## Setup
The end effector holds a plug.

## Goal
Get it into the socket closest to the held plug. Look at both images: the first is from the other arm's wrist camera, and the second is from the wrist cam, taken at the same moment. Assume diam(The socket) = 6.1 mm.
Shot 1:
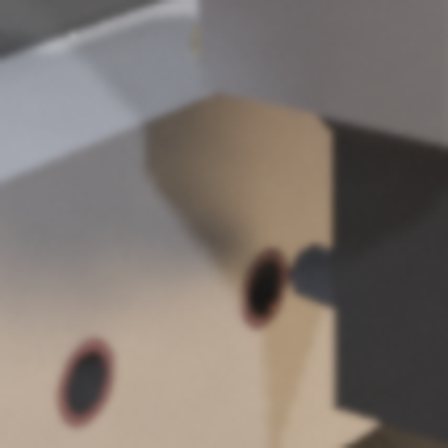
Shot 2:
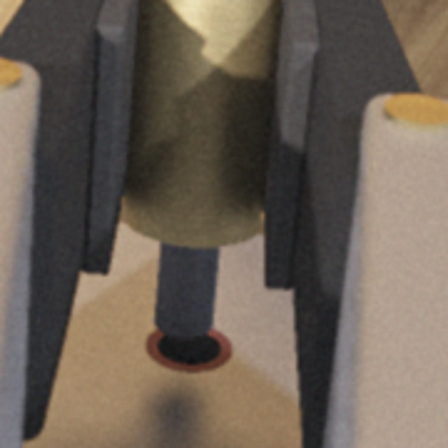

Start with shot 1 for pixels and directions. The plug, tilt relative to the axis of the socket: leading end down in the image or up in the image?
Up

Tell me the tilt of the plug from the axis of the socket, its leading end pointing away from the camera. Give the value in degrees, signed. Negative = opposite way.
-3

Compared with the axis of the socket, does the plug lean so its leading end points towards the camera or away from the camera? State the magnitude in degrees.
3° towards
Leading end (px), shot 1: [300, 266]
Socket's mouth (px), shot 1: [264, 288]
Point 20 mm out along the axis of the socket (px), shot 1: [441, 338]
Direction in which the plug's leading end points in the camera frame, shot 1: [-0.81, -0.32, 0.49]
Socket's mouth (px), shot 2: [189, 347]
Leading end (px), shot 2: [182, 331]
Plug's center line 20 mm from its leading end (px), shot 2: [200, 124]
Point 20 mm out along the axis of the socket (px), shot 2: [206, 157]
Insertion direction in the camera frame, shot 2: [-0.09, 0.93, 0.37]
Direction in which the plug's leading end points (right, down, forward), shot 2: [-0.09, 0.96, 0.26]
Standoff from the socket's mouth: 3.6 mm
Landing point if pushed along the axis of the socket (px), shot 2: [179, 364]
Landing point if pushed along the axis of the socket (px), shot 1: [269, 258]

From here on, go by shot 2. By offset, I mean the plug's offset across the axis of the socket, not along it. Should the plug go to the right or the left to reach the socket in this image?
The right

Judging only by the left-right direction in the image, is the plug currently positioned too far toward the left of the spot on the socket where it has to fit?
Yes
